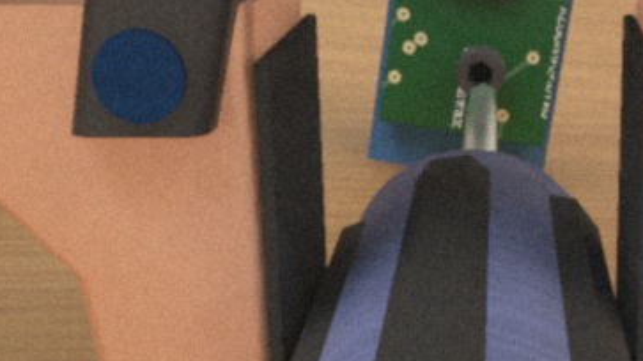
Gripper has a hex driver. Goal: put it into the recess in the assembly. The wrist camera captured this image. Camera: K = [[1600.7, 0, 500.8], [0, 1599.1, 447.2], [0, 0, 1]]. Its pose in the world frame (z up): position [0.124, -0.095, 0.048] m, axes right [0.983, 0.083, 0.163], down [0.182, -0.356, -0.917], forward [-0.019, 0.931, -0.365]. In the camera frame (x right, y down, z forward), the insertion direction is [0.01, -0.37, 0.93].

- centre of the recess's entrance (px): (480, 74)
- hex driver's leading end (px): (482, 97)
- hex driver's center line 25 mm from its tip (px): (480, 136)
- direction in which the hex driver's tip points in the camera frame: [0.00, -0.37, 0.93]
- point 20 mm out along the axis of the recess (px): (476, 100)
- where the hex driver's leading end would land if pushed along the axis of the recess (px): (486, 68)
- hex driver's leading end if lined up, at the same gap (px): (476, 104)
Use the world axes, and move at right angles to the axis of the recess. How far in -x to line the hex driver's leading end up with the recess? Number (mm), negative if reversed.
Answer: +0.7
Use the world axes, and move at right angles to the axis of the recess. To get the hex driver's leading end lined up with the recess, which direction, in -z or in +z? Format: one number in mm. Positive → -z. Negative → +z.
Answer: +0.9
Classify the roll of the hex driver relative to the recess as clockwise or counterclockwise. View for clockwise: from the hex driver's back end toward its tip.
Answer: counterclockwise
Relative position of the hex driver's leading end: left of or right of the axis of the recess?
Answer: right
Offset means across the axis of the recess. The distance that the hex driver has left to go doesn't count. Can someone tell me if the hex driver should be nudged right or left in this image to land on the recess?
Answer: It should be nudged left.
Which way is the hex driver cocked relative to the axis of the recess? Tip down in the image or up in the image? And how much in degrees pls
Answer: 0°
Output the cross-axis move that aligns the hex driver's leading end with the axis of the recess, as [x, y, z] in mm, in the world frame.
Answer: [-0.7, 0.0, -0.9]
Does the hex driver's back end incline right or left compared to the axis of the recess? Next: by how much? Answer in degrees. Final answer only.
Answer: 1° right
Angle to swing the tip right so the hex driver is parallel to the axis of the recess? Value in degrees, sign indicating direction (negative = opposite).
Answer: +1
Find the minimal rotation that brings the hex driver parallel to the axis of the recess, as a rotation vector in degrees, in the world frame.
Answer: [0, 0, -1]
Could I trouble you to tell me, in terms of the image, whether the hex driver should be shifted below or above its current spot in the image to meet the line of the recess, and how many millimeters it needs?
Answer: Below, 0.8 mm
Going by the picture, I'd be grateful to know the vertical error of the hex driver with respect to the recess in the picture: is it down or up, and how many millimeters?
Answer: Up, 0.8 mm
